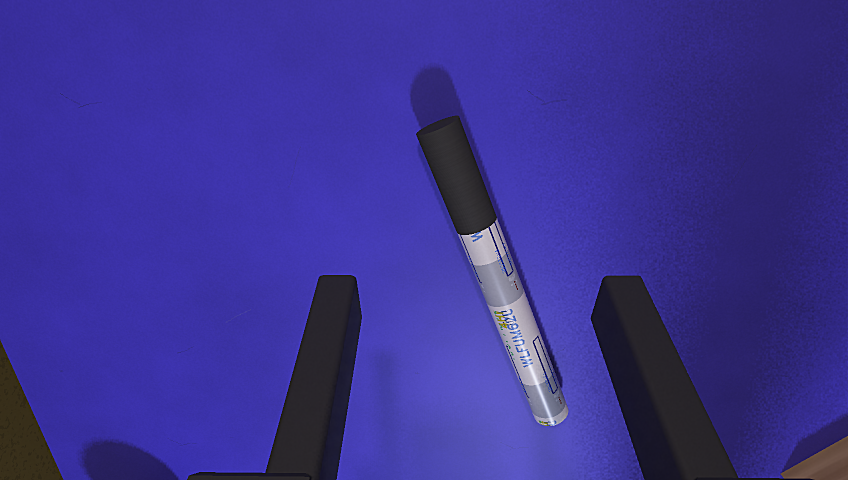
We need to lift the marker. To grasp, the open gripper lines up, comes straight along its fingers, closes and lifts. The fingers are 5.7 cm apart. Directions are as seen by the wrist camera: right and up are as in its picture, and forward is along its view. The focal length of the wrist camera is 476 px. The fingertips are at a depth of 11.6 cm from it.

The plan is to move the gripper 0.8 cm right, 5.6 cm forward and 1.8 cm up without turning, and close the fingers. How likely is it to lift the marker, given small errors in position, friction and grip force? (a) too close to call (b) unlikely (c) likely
b

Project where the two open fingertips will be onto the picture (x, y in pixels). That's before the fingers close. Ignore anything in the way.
[404, 226] and [561, 226]

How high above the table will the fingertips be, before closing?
1.6 cm
